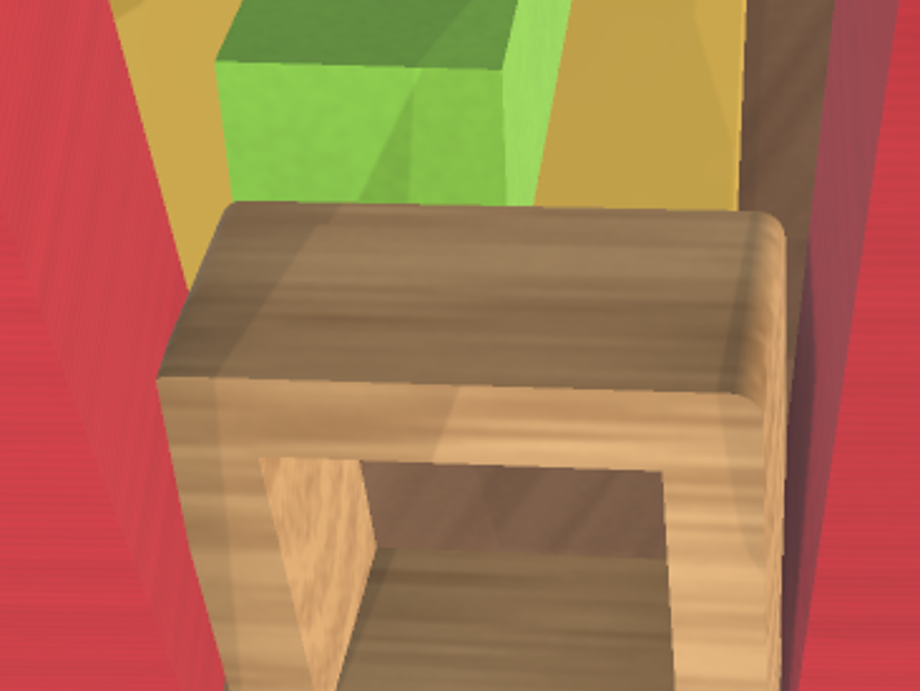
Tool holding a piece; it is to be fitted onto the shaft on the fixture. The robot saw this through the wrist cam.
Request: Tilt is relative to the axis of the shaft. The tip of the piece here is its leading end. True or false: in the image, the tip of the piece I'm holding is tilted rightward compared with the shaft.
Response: True
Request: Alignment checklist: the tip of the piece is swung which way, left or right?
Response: right
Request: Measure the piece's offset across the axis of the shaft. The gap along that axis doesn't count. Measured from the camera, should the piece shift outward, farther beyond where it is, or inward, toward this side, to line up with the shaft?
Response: Inward
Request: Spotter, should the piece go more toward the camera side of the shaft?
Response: Yes
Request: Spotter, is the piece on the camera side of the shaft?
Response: No
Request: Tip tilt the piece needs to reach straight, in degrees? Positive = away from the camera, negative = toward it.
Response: +7°
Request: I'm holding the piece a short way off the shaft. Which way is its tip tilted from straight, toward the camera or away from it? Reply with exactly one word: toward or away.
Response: toward
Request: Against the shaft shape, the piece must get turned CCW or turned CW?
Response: CW
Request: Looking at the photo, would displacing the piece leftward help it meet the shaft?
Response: Yes
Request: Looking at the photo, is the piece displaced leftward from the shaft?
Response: No
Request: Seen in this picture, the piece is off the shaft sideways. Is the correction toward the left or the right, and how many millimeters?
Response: Toward the left, 9 mm
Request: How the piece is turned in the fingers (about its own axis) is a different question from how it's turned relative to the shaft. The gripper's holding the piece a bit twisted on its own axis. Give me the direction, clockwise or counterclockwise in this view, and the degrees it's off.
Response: Counterclockwise, 4°
